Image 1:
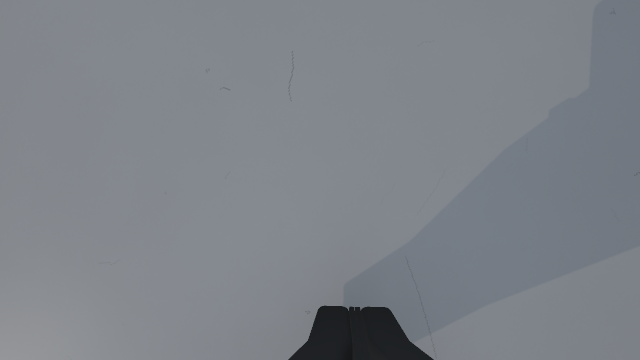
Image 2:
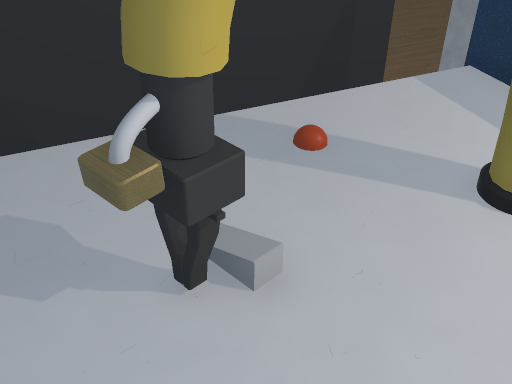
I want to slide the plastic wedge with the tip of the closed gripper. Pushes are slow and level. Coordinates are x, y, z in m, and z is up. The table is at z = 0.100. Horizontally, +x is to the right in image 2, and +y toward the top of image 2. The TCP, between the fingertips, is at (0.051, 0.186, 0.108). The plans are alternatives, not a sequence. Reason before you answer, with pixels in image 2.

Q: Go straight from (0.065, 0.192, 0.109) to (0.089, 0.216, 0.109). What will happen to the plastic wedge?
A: Center of mass: (238, 251)
Path: (207, 272) to (235, 255)
The line of the push goes through the center of mass.
That leaves almost no lever to turn it.
Answer: It slides along with almost no turn.

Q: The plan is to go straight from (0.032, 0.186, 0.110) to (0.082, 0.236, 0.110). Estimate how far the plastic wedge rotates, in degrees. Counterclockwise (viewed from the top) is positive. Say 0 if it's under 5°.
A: Center of mass: (238, 251)
Path: (168, 276) to (228, 240)
Looking along the push, its line passes 0.019 m left of the center of mass.
Pushing on the left turns it clockwise.
Answer: -32

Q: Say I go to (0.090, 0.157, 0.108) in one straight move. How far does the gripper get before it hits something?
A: Path of the gripper's tip: (190, 278) to (233, 301)
Height above the table: 0.008 m to 0.008 m
Nothing is in the way.
Answer: All the way

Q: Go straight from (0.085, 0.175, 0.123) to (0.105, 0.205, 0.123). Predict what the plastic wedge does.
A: Center of mass: (238, 251)
Path: (228, 274) to (252, 252)
Looking along the push, its line passes 0.018 m right of the center of mass.
Pushing on the right turns it counterclockwise.
Answer: It slides, and turns counterclockwise by about 20° (seen from above).

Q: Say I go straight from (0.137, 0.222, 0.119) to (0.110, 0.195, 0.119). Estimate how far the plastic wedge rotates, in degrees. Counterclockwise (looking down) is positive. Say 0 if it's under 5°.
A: Center of mass: (238, 251)
Path: (287, 243) to (257, 262)
Looking along the push, its line passes 0.029 m left of the center of mass.
Pushing on the left turns it clockwise.
Answer: -27
